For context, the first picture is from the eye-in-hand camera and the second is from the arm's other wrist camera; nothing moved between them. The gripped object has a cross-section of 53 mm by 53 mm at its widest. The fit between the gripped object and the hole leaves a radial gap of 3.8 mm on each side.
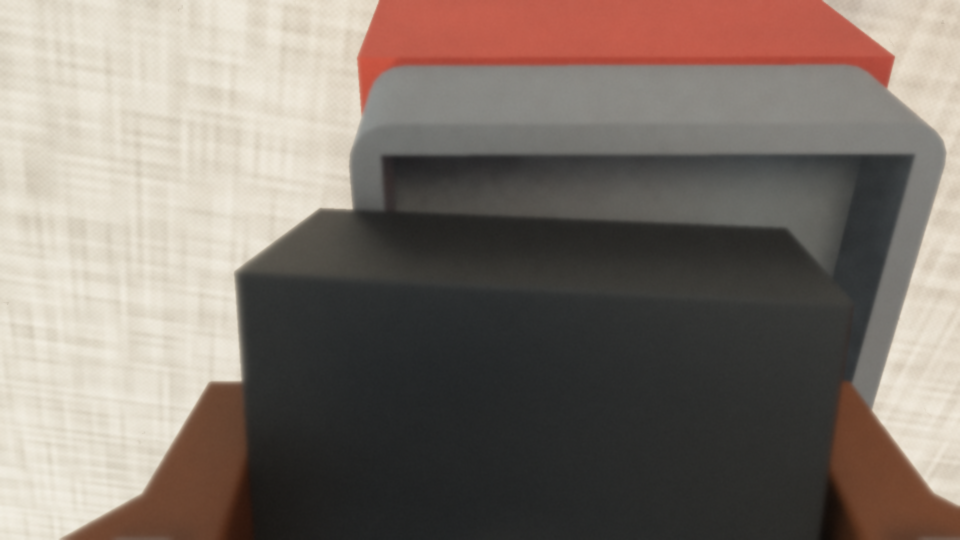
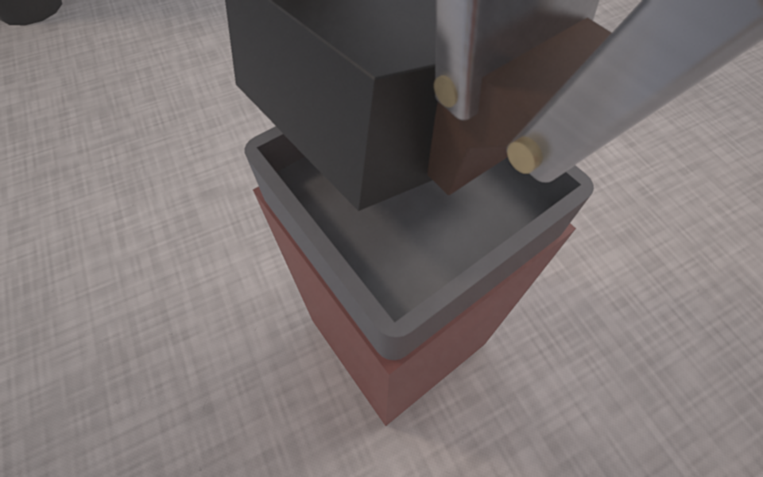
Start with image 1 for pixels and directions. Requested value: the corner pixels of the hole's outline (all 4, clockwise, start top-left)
[380, 154], [915, 153], [811, 528], [405, 529]

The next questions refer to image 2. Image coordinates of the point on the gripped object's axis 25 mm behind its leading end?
[398, 6]

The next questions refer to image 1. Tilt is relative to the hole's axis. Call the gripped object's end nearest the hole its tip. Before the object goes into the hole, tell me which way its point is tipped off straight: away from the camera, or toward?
Away

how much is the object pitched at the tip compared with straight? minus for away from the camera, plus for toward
-15.6°

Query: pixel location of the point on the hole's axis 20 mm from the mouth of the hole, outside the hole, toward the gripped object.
[651, 477]

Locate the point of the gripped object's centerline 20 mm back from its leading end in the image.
[527, 517]

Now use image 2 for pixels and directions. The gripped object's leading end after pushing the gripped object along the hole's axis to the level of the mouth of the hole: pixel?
[383, 140]

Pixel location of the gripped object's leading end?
[383, 113]

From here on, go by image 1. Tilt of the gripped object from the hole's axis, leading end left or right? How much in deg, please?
right, 4.1 deg

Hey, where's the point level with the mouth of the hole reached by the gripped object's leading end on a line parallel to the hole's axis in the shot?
[534, 377]

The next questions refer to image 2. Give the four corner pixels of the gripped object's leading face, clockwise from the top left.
[235, 85], [398, 54], [528, 141], [358, 212]

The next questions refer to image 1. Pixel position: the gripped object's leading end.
[538, 427]

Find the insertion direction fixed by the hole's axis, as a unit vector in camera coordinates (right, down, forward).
[0.00, -0.52, 0.85]

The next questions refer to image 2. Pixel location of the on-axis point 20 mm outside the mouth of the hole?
[421, 107]

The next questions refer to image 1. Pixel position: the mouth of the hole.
[625, 367]

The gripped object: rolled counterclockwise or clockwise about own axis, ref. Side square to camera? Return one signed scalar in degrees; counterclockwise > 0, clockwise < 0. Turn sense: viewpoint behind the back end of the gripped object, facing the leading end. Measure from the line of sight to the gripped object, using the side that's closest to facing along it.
+4.3

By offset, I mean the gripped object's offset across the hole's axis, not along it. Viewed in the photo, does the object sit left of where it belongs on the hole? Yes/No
Yes

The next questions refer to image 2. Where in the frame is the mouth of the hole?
[415, 165]

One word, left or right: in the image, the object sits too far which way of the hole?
left
